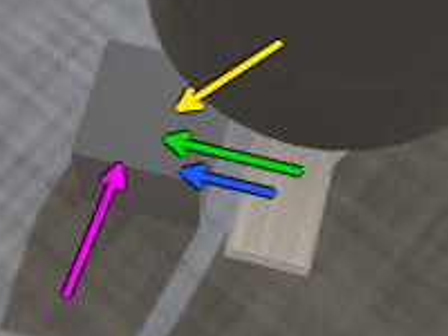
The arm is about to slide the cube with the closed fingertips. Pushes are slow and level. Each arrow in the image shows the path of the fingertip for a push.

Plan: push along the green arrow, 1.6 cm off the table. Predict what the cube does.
It slides along with almost no turn.
